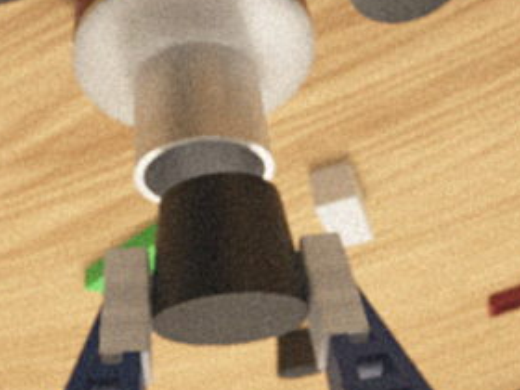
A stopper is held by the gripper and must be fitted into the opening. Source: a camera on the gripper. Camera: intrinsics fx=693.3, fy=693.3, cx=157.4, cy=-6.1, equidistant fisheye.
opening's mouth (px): [204, 175]
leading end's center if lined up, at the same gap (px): [208, 226]
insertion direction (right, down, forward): [-0.03, -0.68, 0.73]
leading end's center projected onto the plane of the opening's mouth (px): [214, 151]
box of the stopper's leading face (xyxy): [158, 171, 280, 232]
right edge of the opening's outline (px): [266, 169]
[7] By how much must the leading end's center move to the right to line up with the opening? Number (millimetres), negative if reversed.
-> -3
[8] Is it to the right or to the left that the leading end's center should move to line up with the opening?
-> left
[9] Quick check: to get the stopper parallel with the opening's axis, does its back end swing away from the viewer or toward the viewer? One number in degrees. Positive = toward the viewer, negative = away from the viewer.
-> 0.0
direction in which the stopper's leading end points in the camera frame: [-0.03, -0.68, 0.73]
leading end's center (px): [219, 204]
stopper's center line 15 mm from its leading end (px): [225, 267]
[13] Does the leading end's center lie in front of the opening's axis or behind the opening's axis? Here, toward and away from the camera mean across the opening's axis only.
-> in front
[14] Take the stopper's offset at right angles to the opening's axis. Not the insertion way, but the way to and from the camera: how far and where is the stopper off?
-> 10 mm too close to the camera
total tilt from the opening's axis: 0.0°
